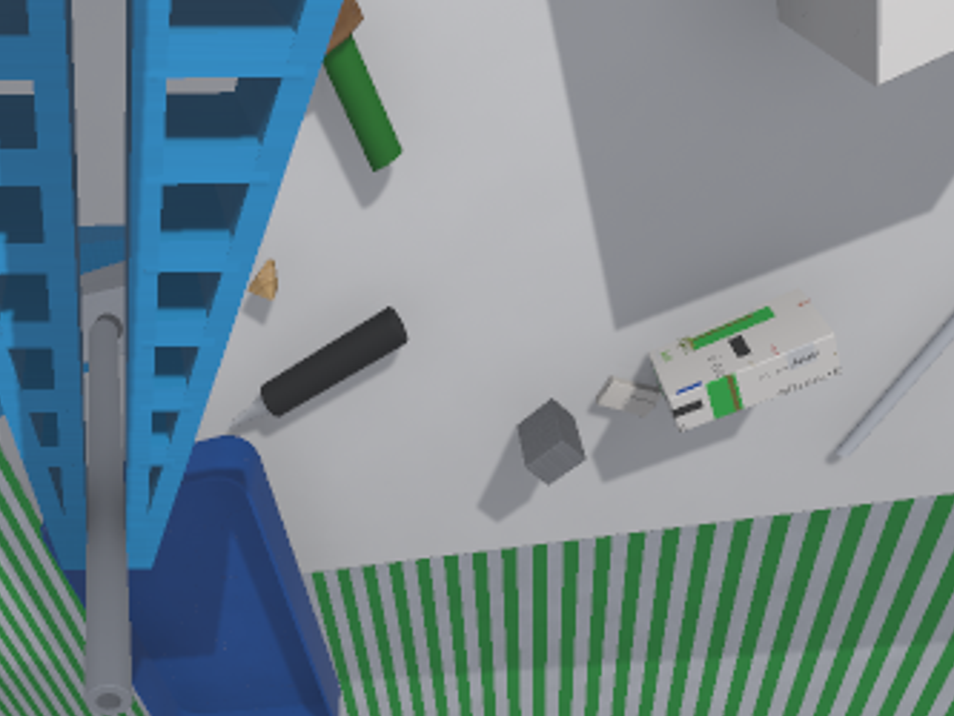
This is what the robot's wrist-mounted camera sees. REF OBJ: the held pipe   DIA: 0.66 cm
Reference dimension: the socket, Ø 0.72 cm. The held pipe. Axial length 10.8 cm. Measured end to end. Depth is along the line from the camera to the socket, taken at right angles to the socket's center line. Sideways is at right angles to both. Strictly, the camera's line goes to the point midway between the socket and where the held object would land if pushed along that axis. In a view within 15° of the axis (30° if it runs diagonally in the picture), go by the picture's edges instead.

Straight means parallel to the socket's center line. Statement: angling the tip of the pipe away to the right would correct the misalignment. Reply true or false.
true

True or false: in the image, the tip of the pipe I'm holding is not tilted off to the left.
False

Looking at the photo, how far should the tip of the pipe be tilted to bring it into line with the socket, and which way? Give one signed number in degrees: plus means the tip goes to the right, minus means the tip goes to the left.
10°

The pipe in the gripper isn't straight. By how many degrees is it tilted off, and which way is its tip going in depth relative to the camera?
5°, tip away from the camera

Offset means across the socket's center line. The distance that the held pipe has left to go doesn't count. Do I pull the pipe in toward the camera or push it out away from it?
Push it out away from the camera, 3.7 mm.
